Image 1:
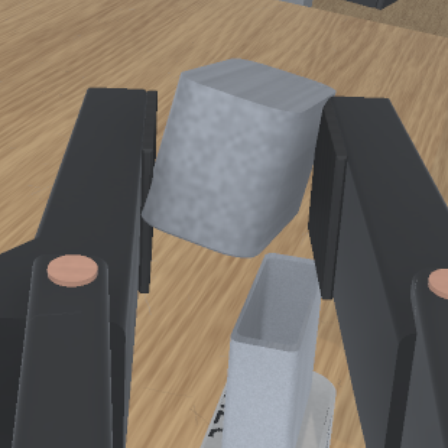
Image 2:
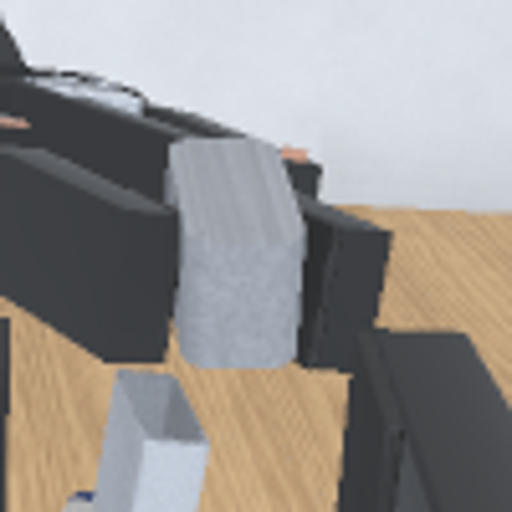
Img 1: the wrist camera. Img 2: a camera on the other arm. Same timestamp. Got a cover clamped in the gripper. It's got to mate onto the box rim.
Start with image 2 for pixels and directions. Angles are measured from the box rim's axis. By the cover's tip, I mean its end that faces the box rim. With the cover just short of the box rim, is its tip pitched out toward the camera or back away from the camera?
Back away from the camera

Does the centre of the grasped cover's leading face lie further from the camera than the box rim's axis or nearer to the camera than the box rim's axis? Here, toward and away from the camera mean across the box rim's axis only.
further

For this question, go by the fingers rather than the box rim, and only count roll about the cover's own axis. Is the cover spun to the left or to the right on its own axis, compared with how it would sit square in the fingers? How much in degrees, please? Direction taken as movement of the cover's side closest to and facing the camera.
left, 18°

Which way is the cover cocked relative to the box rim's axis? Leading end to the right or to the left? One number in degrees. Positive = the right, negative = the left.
7

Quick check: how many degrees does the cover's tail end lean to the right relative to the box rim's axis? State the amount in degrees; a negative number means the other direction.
-7

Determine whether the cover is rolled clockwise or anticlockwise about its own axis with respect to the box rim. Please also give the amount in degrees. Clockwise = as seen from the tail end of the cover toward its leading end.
clockwise, 4°

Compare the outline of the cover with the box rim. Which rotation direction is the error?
Clockwise

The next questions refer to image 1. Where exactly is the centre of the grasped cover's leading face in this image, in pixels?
[224, 214]

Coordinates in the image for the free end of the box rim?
[280, 298]

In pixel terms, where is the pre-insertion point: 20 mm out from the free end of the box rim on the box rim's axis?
[294, 162]

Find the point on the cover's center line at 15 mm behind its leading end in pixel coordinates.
[257, 106]

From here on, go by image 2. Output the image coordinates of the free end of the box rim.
[161, 405]

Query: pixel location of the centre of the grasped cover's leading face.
[227, 308]

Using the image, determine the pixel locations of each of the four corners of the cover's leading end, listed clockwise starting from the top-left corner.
[161, 254], [266, 252], [300, 369], [182, 371]

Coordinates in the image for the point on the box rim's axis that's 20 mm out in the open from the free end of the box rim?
[187, 265]

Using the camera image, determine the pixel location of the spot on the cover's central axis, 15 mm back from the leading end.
[232, 209]

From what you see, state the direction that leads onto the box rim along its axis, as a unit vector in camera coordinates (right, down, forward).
[-0.16, 0.94, 0.30]

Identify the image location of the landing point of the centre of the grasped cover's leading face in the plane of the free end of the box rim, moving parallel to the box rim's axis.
[209, 398]

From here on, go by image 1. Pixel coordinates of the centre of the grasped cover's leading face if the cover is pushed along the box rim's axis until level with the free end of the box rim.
[217, 304]

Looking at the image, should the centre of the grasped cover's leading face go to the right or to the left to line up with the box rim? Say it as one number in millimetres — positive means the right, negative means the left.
8.4

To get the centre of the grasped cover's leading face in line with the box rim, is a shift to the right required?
yes

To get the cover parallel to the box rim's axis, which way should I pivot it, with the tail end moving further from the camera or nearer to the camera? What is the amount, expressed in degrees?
nearer, 9°
